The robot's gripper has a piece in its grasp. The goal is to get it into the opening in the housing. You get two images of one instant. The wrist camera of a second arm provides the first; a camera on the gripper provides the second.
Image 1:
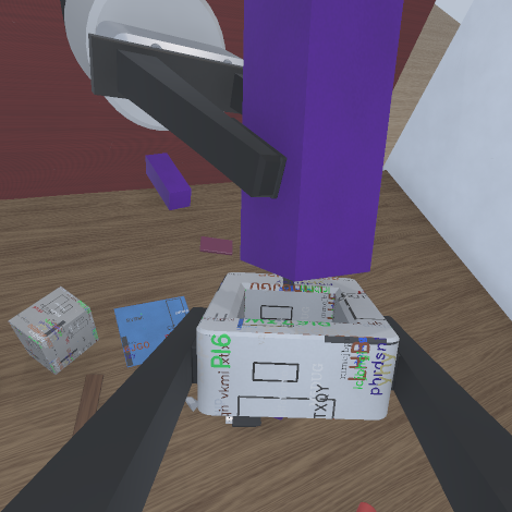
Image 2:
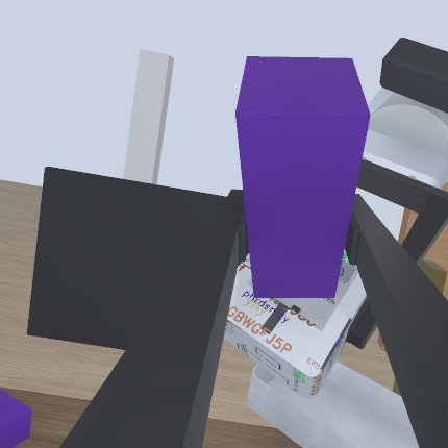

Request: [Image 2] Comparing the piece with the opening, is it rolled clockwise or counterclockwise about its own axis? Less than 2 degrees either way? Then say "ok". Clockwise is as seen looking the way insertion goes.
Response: counterclockwise
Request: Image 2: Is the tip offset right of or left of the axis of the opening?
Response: left
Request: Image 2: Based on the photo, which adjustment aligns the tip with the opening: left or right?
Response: right
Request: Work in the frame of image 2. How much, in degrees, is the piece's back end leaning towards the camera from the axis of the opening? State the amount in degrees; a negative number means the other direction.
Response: 0
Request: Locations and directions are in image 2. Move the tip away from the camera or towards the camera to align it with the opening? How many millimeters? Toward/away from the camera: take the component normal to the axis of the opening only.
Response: 3.0 mm away
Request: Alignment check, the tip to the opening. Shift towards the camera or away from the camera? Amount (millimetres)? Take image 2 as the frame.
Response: 3.0 mm away
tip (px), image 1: [303, 266]
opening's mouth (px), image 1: [292, 300]
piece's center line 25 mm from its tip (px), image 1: [308, 191]
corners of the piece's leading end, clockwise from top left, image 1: [240, 260], [310, 254], [369, 271], [294, 282]
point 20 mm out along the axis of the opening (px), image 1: [296, 242]
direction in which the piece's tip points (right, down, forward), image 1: [-0.06, 0.95, 0.30]
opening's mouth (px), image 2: [306, 273]
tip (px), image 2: [293, 264]
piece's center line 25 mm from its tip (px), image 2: [295, 226]
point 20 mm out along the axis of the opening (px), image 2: [308, 246]
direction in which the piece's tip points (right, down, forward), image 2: [-0.02, 0.74, 0.68]
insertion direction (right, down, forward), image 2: [-0.02, 0.74, 0.67]
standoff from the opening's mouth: 11.0 mm
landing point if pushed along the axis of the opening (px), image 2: [293, 278]
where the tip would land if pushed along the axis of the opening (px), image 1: [301, 296]
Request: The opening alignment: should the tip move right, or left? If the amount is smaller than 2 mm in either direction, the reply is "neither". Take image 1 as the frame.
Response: left
